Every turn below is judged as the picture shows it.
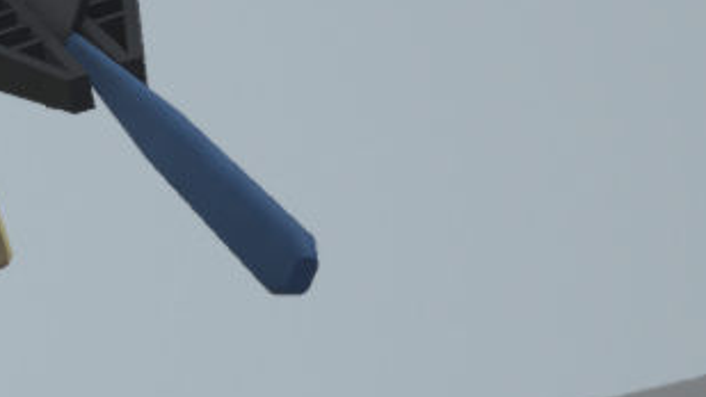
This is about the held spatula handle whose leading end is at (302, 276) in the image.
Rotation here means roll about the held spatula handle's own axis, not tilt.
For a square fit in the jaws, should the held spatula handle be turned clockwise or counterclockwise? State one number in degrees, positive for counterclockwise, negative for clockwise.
29
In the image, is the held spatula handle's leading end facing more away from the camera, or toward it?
Toward
